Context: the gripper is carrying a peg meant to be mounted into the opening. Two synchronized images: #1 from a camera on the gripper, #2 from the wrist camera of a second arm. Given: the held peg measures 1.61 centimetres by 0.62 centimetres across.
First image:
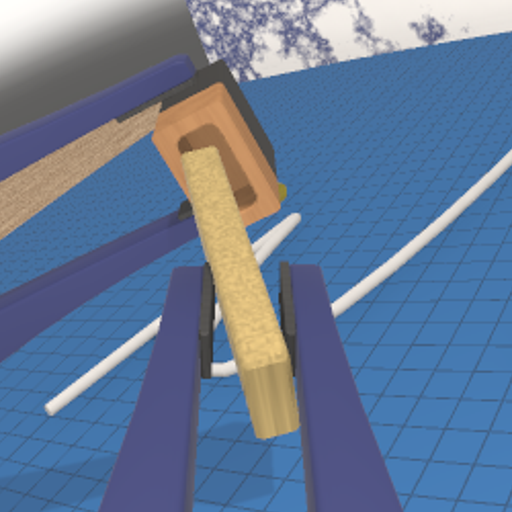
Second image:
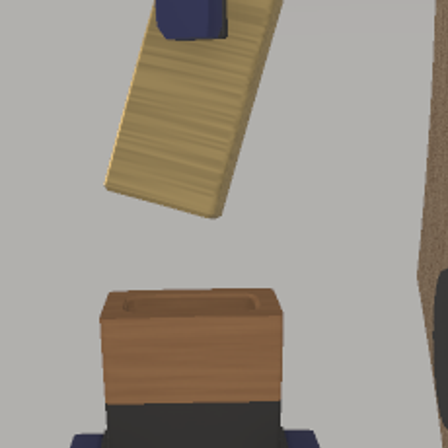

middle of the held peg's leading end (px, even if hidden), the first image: (205, 186)
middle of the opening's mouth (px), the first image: (217, 173)
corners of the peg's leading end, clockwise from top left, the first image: (183, 154), (212, 147), (226, 215), (199, 222)
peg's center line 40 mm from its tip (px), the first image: (259, 359)
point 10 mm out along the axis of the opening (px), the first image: (216, 194)
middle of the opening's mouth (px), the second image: (191, 302)
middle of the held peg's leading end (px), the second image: (161, 204)
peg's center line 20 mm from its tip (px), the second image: (200, 65)
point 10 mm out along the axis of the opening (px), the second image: (189, 232)
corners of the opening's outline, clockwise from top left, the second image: (128, 296), (253, 293), (258, 309), (124, 312)
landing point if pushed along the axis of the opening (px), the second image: (164, 302)
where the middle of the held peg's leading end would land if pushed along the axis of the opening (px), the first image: (208, 155)
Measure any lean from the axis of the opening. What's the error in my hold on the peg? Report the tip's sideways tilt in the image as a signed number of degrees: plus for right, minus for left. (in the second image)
-16°
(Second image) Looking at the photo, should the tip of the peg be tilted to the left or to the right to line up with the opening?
To the right.
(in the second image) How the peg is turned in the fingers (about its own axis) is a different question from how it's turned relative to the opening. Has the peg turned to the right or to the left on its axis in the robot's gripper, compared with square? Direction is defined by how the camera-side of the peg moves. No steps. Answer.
right
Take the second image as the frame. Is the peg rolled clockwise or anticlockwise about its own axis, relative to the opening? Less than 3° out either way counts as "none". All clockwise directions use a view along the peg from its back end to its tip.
clockwise
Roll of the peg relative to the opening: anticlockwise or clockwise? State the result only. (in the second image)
clockwise
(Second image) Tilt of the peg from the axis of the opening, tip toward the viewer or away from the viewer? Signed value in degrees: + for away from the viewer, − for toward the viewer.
-5
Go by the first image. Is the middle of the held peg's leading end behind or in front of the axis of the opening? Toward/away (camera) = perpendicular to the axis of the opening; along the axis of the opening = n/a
in front
